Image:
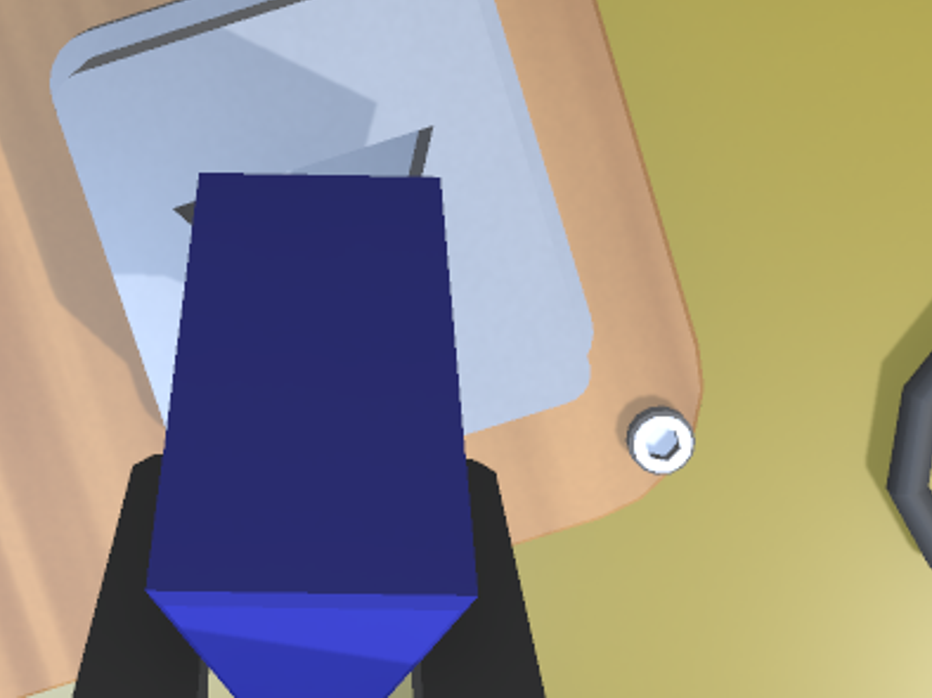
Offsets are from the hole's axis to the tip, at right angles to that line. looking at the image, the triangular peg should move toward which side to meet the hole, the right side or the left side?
the right side
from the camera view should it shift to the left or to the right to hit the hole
to the right
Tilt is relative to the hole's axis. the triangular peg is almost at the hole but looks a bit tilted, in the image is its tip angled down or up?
its tip is angled up.
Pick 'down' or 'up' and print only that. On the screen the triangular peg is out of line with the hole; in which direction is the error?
up
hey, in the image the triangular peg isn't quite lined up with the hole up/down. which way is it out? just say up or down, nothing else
up
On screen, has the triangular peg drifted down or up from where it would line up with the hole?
Up
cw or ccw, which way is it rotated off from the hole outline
cw
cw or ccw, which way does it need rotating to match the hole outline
ccw
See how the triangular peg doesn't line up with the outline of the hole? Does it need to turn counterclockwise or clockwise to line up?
counterclockwise
